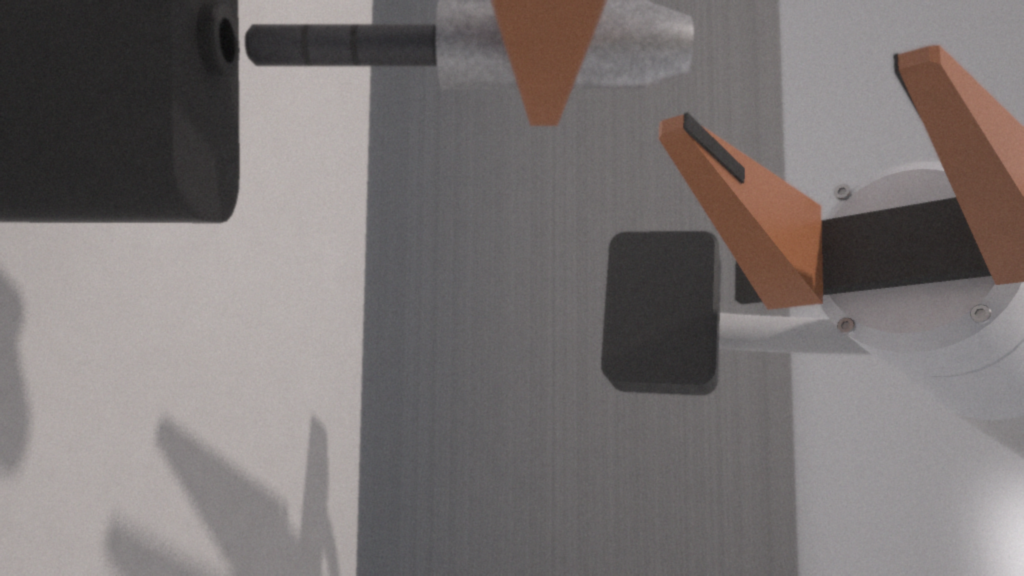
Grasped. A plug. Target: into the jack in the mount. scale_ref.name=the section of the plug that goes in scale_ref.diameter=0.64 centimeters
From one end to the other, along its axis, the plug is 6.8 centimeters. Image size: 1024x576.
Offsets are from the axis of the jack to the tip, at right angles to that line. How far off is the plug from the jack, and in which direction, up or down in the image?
0.7 mm down
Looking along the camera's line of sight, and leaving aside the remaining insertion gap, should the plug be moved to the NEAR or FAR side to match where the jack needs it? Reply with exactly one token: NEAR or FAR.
NEAR
